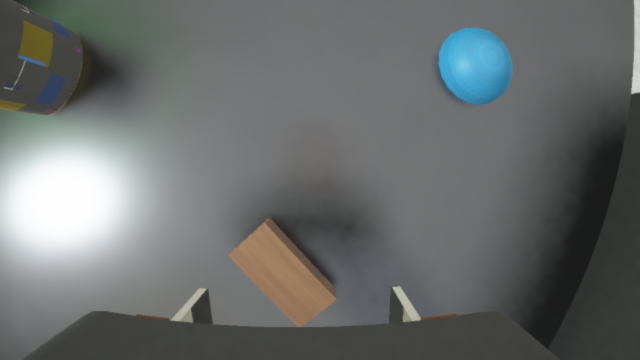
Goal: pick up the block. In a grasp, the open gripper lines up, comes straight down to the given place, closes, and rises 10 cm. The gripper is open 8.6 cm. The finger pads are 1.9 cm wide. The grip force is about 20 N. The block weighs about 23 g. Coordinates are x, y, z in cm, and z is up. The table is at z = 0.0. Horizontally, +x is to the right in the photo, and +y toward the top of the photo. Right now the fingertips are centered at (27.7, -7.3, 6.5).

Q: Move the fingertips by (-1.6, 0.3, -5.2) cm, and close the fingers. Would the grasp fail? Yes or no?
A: No
